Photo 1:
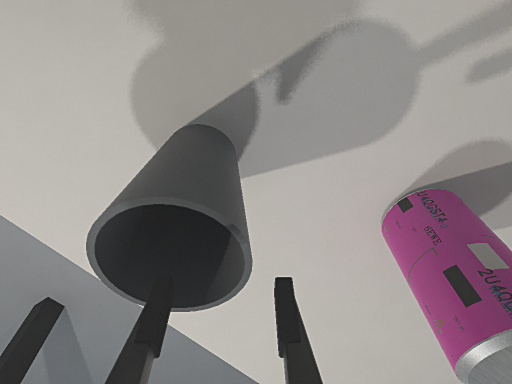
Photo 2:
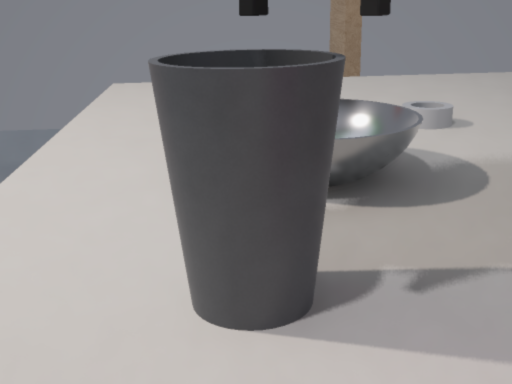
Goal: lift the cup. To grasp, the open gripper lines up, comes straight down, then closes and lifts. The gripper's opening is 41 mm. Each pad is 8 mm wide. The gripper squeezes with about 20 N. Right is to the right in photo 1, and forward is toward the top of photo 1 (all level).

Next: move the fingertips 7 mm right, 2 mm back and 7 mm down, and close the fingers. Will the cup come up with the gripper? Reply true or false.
false

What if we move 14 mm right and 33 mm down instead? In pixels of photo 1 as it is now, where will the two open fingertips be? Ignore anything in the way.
(216, 230) and (298, 230)

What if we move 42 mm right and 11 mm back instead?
(274, 300) and (369, 300)
